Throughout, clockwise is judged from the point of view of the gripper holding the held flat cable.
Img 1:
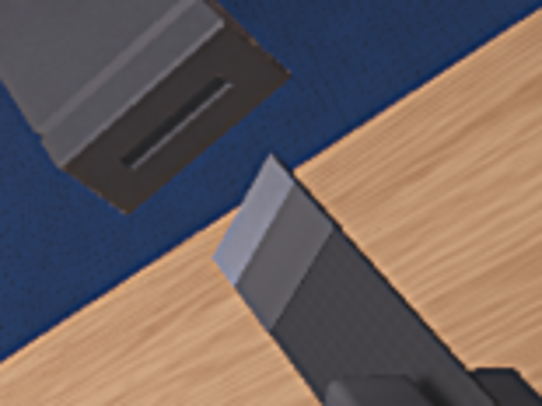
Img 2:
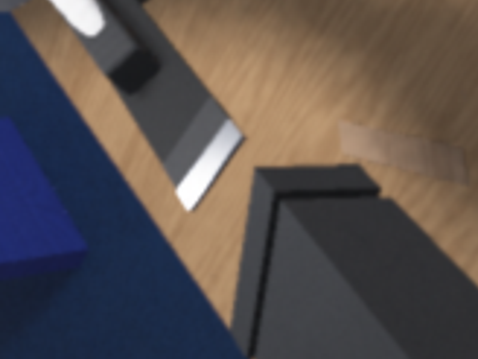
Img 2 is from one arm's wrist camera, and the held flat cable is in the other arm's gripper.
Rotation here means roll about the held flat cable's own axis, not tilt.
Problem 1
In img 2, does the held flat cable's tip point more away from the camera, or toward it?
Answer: Toward
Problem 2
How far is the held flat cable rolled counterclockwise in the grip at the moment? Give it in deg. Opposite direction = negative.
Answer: -17
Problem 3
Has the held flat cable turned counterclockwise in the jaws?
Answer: No
